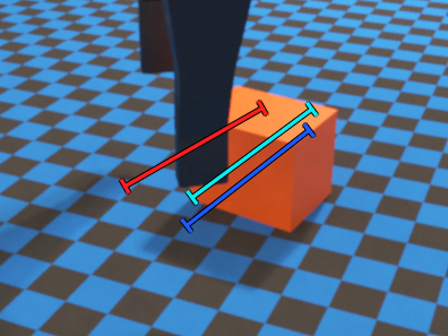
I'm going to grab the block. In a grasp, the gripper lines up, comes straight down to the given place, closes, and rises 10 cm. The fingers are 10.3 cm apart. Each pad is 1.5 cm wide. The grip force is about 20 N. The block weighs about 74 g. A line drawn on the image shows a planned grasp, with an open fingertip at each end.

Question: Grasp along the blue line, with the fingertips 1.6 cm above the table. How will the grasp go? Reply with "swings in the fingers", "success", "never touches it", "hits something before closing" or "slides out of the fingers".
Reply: success
